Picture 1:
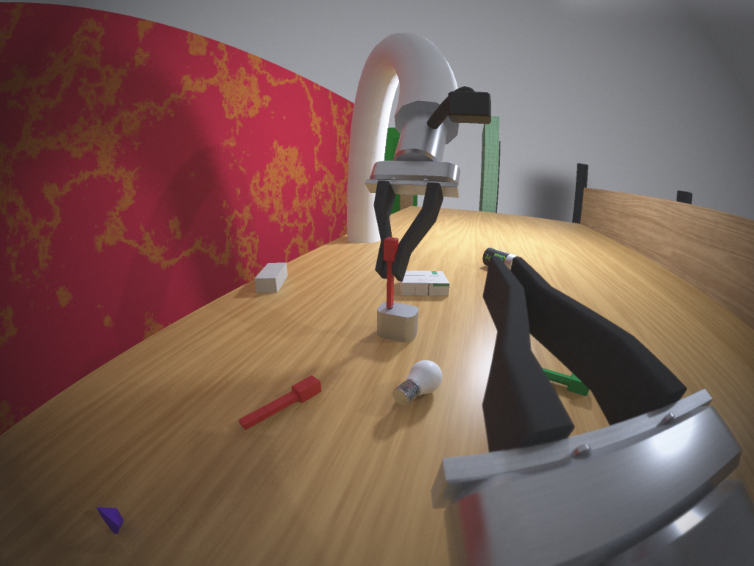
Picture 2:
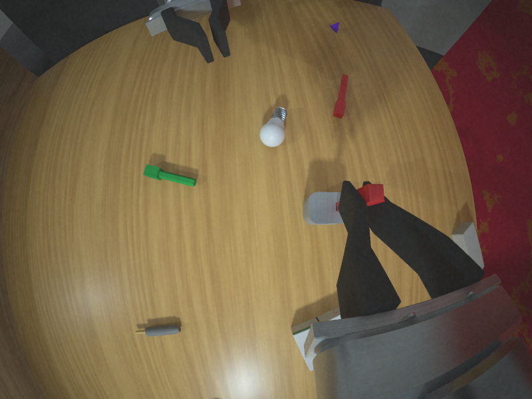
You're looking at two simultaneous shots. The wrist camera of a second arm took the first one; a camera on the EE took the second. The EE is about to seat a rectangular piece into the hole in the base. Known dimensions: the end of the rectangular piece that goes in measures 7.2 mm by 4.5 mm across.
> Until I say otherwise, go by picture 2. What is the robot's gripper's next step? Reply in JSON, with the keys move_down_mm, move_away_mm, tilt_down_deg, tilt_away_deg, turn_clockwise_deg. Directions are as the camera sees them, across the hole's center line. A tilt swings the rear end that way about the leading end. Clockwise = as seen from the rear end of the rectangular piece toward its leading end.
{"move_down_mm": -0.1, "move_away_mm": 0.0, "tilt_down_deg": 0, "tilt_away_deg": 0, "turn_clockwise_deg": 0}
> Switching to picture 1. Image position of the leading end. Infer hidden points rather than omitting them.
[389, 306]
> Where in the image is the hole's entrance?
[389, 307]
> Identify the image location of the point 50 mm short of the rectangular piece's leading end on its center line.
[391, 255]
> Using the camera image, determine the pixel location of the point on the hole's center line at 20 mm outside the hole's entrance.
[390, 288]
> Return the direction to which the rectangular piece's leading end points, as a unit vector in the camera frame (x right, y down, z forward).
[-0.01, 0.94, 0.35]
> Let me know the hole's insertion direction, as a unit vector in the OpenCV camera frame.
[-0.01, 0.94, 0.34]
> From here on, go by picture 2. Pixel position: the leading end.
[339, 206]
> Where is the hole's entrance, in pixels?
[338, 206]
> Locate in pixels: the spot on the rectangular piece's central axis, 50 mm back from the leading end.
[365, 196]
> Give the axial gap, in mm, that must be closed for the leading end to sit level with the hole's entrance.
1.6 mm
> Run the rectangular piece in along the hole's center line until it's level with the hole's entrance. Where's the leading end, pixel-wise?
[338, 206]
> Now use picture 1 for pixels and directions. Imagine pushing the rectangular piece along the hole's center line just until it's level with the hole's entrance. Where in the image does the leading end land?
[389, 307]
